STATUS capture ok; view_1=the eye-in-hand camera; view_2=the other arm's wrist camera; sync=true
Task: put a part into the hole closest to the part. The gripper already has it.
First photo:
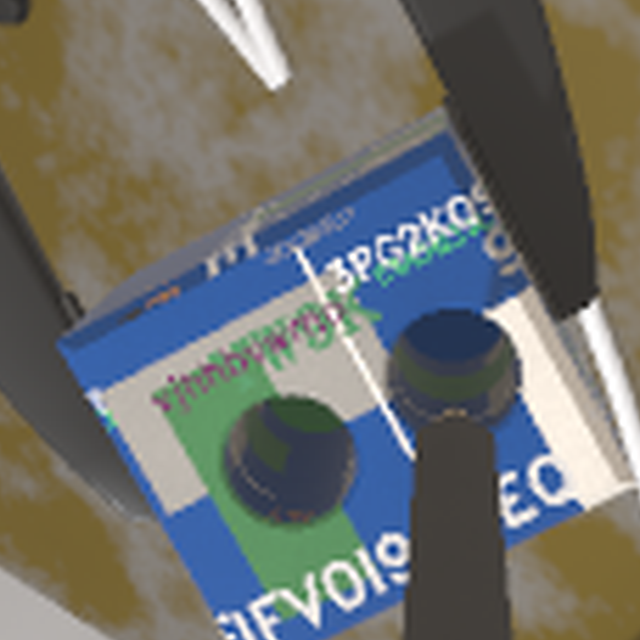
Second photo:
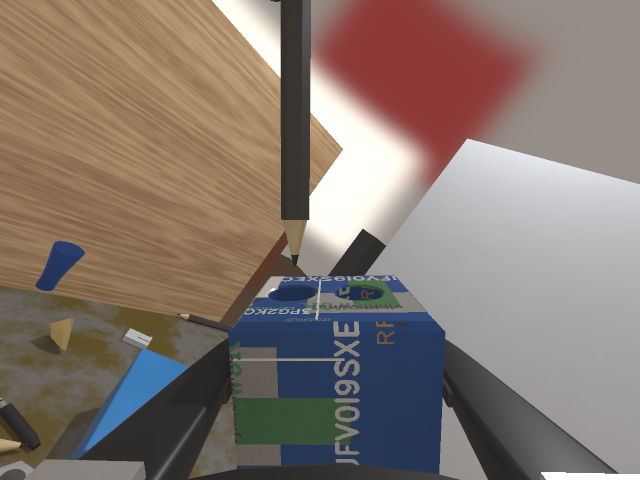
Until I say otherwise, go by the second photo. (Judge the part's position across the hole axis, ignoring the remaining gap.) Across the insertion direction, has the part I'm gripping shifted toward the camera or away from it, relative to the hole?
It has shifted away from the camera.
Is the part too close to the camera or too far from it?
Too far
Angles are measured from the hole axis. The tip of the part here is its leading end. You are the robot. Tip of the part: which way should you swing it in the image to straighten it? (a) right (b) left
a
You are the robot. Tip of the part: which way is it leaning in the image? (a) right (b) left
b
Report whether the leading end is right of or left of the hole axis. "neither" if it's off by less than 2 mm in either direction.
neither
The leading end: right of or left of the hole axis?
Right
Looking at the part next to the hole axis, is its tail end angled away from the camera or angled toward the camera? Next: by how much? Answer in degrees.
Away, 2 degrees
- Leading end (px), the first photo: [453, 410]
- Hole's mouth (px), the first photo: [454, 375]
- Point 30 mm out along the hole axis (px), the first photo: [457, 441]
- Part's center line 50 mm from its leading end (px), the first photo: [455, 582]
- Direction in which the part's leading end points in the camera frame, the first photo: [0.07, -0.21, 0.98]
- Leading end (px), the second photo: [294, 265]
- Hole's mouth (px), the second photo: [291, 292]
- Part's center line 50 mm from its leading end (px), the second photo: [295, 115]
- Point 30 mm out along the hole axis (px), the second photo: [288, 204]
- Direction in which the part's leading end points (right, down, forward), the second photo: [-0.01, 1.00, 0.10]
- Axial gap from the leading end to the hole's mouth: 9.0 mm
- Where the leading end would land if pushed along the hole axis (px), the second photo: [295, 290]
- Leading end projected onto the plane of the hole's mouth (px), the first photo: [453, 392]
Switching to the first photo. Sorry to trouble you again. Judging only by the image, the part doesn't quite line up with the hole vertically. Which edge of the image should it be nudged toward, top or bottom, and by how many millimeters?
Top, 2.1 mm
